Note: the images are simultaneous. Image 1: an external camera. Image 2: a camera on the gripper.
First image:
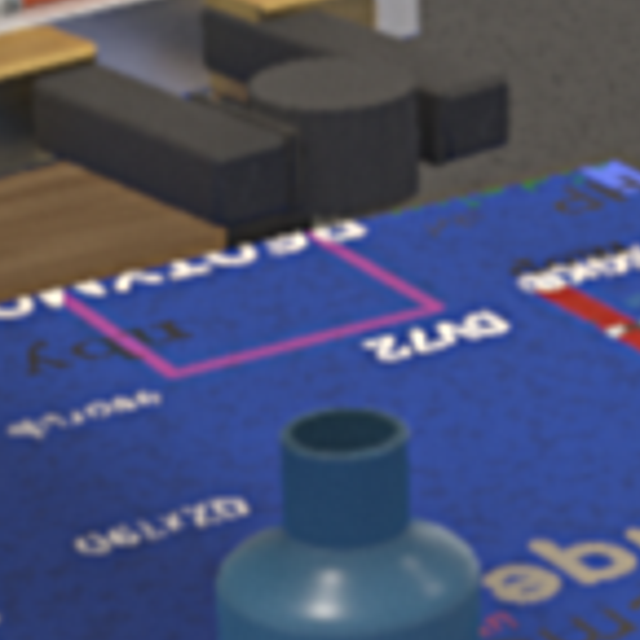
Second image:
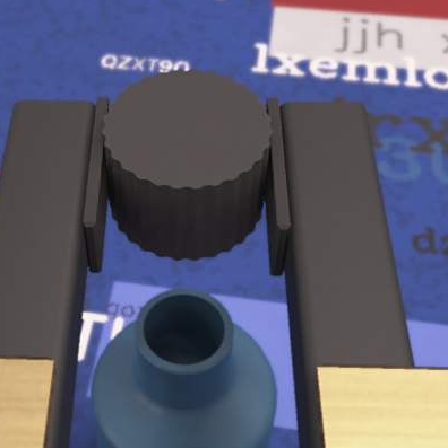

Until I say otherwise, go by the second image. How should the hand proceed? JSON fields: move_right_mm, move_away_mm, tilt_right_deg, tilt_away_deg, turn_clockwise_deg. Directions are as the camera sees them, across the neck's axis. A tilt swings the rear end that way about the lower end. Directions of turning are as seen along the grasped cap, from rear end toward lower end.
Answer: {"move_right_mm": -0.2, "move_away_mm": -0.3, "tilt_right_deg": 0, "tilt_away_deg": 0, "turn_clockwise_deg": 0}
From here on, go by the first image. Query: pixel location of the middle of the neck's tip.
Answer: [343, 431]
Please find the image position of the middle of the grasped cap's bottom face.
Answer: [336, 189]
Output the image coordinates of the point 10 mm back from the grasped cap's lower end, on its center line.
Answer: [333, 123]
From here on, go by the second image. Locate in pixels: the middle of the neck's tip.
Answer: [183, 328]
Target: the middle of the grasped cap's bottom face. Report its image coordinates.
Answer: [186, 198]
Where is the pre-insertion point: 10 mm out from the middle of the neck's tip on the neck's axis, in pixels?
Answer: [184, 299]
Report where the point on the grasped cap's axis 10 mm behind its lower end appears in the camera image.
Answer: [186, 154]
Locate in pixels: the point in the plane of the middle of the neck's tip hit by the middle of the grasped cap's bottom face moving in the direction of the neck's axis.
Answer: [184, 327]
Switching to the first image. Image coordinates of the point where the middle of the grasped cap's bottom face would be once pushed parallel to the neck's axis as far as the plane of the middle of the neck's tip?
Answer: [344, 432]
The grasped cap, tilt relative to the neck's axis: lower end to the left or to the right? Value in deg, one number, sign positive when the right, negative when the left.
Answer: 0
